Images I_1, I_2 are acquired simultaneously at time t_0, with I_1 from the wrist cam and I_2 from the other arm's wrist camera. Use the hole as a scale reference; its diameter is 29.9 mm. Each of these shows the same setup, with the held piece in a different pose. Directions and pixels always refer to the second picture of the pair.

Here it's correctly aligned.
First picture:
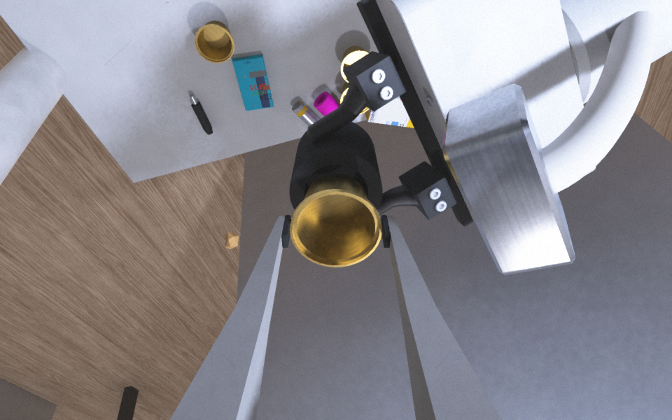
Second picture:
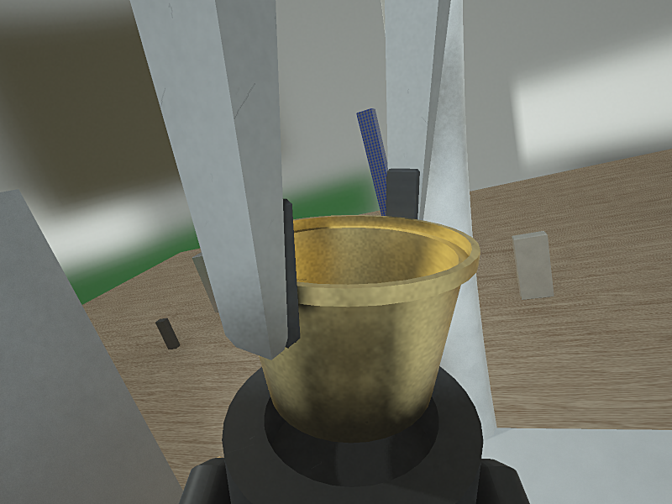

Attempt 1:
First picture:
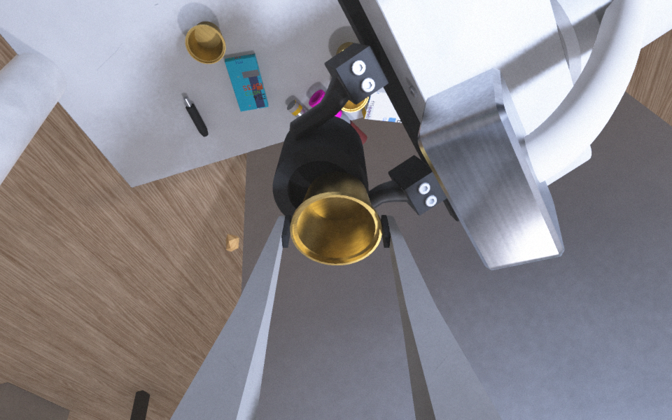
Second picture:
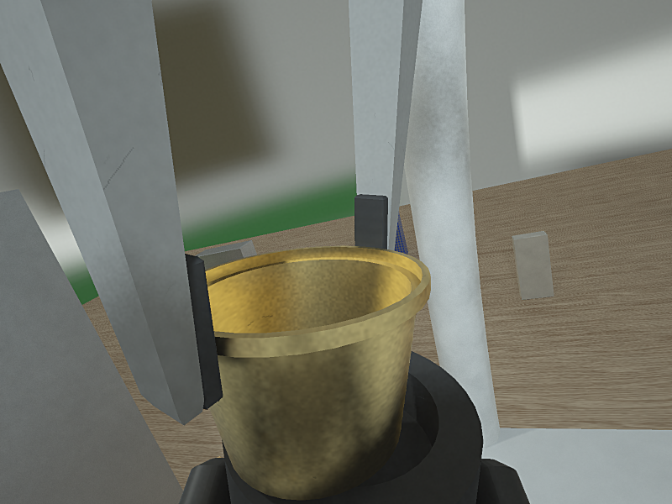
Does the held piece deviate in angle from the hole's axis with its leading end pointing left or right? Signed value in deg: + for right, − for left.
3
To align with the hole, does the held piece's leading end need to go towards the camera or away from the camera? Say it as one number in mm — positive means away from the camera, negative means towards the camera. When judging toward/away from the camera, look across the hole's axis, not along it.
5
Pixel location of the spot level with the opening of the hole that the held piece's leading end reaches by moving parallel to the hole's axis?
(315, 429)
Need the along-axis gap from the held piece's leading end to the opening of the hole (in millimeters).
2

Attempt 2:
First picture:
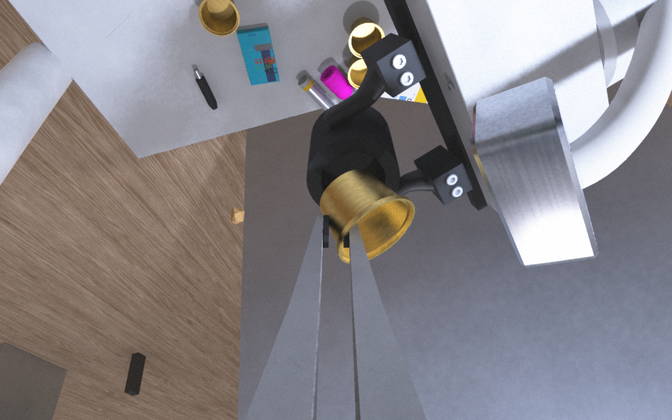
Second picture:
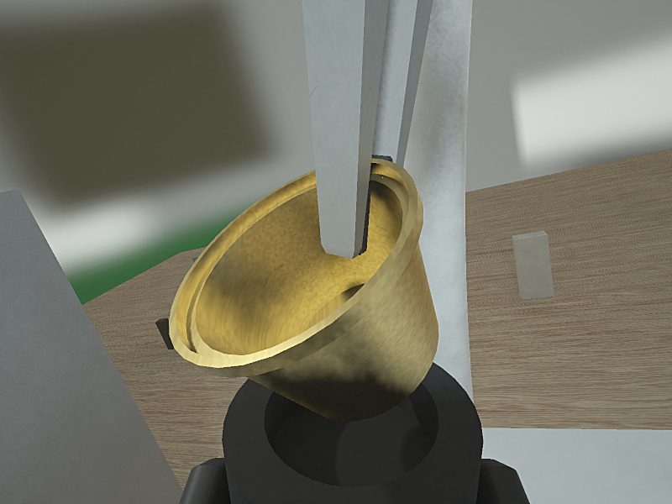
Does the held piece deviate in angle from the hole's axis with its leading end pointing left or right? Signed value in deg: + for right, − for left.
25
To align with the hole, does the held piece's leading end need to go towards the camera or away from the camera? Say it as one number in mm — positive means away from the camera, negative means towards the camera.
-3
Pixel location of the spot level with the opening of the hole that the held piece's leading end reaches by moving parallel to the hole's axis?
(361, 395)
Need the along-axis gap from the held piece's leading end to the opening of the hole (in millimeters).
11
